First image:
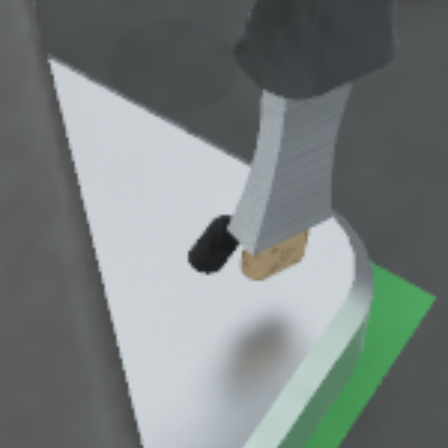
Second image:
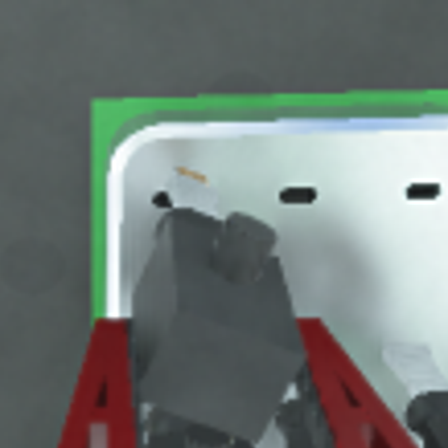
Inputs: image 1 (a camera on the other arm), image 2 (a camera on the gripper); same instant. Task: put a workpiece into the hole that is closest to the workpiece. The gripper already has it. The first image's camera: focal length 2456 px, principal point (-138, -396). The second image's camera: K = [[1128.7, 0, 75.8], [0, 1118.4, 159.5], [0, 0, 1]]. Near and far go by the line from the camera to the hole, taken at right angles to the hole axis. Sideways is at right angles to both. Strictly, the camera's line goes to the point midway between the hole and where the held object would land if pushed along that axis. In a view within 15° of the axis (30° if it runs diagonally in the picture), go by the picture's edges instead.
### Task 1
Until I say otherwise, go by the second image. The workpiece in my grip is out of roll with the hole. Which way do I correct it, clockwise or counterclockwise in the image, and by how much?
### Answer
Counterclockwise, by 22°.
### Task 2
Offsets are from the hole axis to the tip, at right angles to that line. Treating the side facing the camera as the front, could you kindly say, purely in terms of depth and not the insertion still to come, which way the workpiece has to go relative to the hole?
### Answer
Toward the back
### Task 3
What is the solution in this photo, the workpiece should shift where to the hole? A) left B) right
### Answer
A
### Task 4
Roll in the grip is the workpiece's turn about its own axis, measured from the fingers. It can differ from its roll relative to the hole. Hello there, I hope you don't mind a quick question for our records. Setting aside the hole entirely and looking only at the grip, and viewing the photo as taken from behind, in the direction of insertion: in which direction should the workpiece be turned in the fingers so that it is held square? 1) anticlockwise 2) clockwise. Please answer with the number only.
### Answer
1
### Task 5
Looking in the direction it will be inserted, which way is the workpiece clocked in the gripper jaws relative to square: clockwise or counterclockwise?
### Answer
Clockwise
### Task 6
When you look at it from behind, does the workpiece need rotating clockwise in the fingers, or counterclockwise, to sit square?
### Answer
counterclockwise
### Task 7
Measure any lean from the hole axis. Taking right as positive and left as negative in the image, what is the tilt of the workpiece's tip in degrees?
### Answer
6°
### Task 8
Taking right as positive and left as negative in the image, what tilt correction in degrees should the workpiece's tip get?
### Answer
-6°
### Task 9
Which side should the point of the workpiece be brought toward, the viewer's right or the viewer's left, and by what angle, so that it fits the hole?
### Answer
The viewer's left, 6°
